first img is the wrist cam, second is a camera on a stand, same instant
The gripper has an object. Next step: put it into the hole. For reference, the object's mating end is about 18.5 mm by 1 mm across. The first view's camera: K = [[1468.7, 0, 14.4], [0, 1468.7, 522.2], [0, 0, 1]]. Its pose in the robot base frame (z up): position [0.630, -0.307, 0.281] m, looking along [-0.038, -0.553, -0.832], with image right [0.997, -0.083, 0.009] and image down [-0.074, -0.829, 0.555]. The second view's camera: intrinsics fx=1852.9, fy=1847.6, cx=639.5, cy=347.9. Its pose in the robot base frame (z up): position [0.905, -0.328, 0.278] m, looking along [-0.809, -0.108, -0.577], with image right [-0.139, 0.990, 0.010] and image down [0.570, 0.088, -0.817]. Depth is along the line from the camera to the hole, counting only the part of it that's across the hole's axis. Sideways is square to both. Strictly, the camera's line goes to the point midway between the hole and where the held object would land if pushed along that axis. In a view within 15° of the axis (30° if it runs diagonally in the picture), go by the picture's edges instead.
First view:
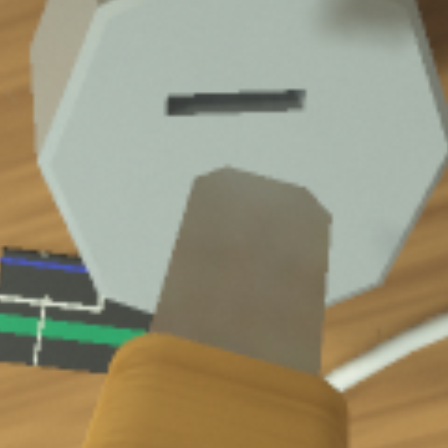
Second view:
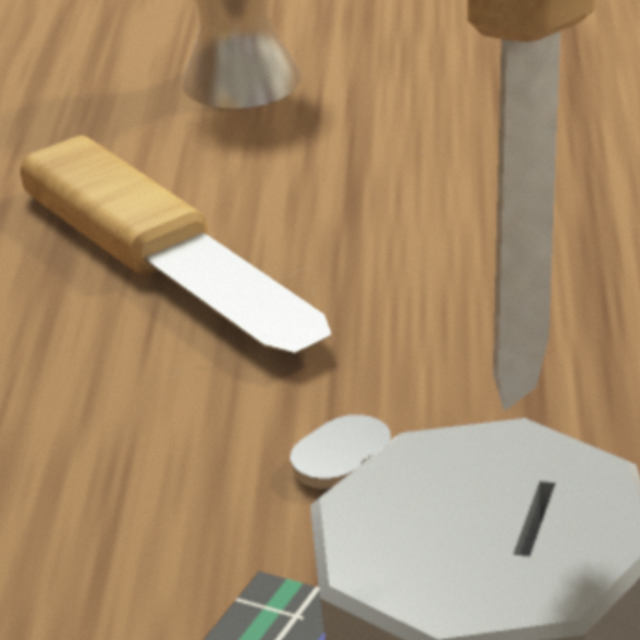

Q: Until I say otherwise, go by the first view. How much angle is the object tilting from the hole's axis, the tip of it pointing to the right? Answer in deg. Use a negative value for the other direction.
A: +11.1
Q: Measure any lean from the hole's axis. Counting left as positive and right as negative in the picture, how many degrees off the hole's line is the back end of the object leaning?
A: 11.1°
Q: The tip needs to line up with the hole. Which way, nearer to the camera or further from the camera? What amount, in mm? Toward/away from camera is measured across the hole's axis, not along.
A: Nearer, 1.8 mm
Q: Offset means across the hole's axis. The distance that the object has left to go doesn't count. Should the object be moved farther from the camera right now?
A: No
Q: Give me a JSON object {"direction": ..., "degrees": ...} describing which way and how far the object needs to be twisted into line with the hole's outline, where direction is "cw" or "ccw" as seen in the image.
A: {"direction": "ccw", "degrees": 13.8}
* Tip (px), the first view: (265, 178)
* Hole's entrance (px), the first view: (236, 102)
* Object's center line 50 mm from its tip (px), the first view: (235, 343)
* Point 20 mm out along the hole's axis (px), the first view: (255, 148)
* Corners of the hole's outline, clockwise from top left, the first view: (167, 95), (305, 89), (304, 110), (166, 115)
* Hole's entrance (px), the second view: (534, 517)
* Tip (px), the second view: (520, 398)
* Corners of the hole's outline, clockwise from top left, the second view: (539, 480), (556, 482), (530, 557), (512, 554)
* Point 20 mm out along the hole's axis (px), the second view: (532, 429)
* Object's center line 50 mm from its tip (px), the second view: (529, 112)
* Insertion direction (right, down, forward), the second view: [-0.01, 0.82, 0.58]
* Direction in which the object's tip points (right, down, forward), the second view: [-0.05, 0.92, 0.39]
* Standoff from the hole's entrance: 26.7 mm
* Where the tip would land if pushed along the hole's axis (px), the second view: (524, 518)
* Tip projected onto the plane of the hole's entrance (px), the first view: (238, 114)
